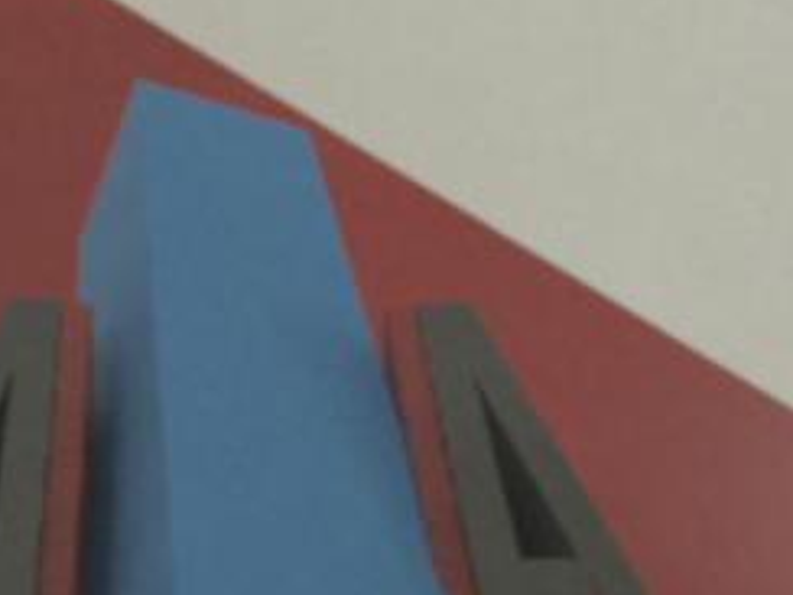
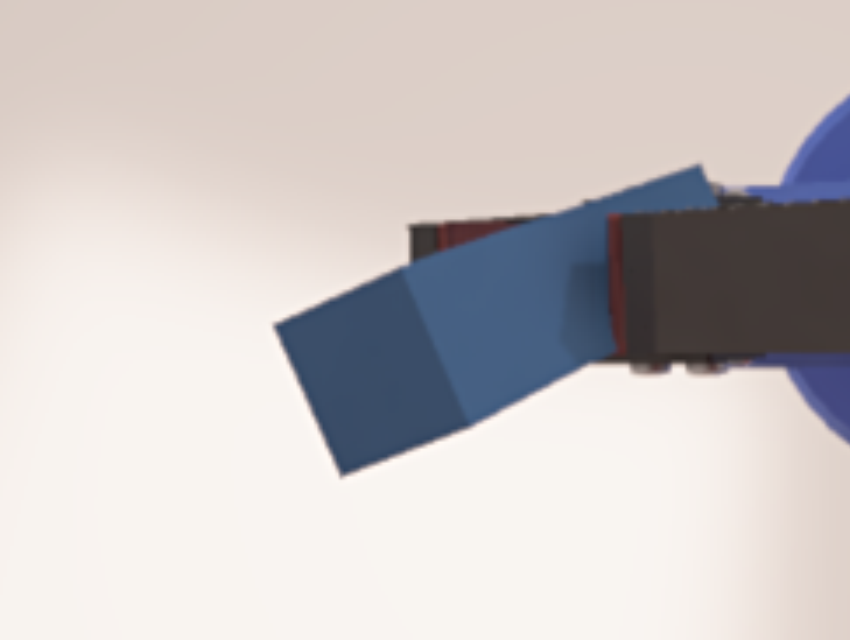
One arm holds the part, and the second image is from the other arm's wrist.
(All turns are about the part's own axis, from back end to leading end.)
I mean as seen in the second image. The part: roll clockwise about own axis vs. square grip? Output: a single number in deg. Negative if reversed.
-18
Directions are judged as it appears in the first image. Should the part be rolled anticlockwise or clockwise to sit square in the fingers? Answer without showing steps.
anticlockwise
